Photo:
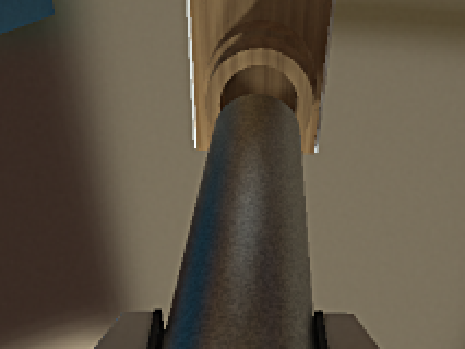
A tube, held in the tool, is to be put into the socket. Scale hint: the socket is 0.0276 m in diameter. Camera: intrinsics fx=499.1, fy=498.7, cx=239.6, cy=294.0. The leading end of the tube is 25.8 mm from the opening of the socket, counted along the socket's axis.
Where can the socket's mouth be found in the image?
(258, 106)
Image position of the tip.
(256, 137)
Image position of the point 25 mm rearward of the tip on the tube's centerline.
(253, 176)
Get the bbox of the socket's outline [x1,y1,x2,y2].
[220, 65, 298, 143]
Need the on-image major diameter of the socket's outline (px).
78 px
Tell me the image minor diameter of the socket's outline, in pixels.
78 px
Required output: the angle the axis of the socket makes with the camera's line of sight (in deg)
21°
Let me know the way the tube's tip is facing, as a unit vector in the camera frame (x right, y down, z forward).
[0.06, -0.66, 0.75]
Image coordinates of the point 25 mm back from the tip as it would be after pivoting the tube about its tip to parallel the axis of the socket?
(253, 176)
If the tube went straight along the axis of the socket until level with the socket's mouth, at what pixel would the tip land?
(258, 106)
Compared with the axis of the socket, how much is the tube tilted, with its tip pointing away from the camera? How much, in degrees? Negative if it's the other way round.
0
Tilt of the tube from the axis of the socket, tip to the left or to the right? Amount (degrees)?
0°
